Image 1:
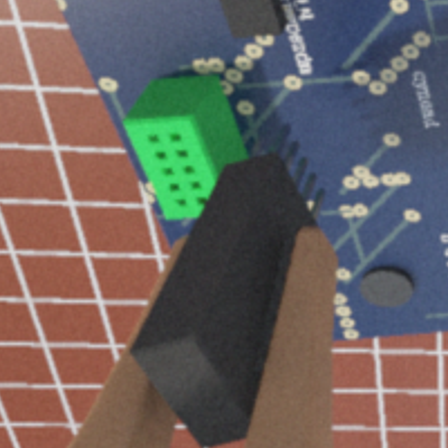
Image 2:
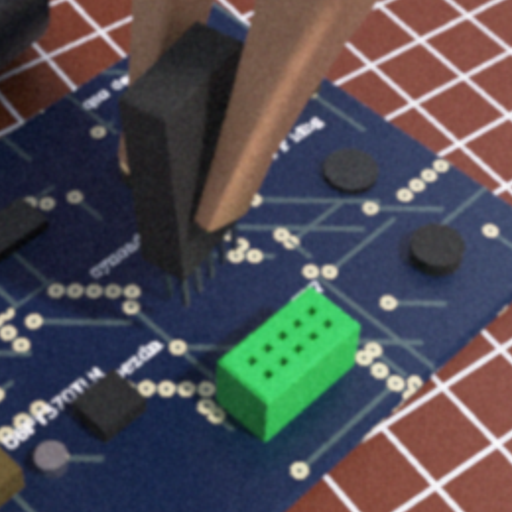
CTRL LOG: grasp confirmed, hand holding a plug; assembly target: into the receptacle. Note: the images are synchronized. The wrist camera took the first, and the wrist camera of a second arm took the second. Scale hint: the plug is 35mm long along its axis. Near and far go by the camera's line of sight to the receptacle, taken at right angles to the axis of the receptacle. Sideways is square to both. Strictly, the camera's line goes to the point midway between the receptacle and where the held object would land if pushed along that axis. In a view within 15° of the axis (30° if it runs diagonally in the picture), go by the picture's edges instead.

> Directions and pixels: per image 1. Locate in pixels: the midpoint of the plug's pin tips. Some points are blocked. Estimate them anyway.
(294, 162)
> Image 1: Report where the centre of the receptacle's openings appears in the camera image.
(178, 171)
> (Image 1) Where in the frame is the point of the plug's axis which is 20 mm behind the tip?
(246, 280)
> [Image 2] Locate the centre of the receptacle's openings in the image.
(289, 341)
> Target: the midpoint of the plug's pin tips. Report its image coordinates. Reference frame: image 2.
(202, 271)
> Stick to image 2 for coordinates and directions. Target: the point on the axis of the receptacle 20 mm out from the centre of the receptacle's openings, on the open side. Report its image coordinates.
(299, 233)
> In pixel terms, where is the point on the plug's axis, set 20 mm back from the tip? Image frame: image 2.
(190, 162)
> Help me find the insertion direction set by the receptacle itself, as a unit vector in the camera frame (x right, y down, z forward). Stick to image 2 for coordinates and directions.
[-0.01, 0.67, 0.74]
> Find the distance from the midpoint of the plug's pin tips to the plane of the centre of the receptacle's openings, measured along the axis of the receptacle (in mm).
0 mm
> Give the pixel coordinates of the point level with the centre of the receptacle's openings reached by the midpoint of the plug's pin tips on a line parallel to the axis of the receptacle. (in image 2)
(202, 274)
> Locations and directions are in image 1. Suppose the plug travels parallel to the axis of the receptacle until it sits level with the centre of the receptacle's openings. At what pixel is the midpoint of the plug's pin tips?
(295, 159)
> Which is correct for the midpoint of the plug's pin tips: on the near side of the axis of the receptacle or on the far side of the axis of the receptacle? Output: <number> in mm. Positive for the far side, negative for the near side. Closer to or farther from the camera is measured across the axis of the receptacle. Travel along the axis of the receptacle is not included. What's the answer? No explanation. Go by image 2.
9
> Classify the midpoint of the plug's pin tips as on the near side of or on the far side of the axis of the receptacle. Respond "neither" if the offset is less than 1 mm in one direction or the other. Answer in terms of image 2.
Far side
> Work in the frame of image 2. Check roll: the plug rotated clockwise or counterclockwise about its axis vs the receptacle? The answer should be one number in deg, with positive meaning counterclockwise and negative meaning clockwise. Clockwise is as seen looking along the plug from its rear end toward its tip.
10
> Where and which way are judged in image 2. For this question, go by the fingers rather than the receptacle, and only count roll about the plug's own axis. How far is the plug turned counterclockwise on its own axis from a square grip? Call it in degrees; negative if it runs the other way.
10
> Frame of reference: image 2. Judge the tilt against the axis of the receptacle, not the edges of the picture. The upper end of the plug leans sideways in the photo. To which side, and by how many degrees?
Left, 4°
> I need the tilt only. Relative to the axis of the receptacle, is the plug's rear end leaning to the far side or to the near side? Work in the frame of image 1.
Near side
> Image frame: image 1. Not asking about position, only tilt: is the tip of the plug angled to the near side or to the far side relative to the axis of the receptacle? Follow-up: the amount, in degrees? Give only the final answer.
Far side, 4 deg
